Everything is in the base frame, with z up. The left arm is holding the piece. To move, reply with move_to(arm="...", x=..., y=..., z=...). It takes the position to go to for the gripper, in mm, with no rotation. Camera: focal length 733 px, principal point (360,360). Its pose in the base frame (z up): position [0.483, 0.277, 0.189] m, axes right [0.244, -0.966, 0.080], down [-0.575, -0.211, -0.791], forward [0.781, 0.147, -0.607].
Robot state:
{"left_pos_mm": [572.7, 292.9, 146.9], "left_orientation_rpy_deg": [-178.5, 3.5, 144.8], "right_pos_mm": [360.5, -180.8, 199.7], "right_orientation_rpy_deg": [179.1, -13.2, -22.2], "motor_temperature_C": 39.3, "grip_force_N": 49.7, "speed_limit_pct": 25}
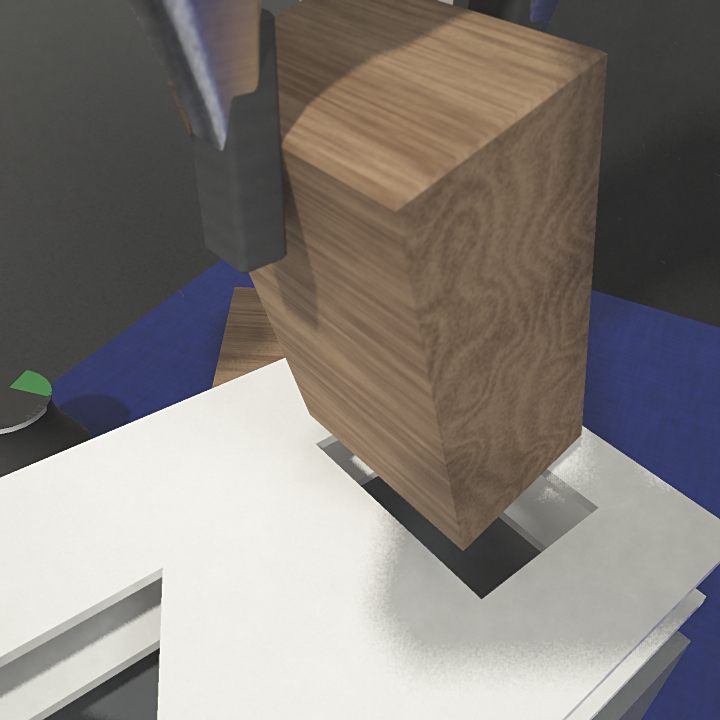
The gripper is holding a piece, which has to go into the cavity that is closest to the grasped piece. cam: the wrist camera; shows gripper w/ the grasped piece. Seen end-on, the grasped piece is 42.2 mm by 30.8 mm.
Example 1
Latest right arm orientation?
[179.1, -13.2, -22.2]
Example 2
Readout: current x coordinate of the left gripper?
572.7
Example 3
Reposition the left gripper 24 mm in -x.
move_to(arm="left", x=548.7, y=292.9, z=146.9)
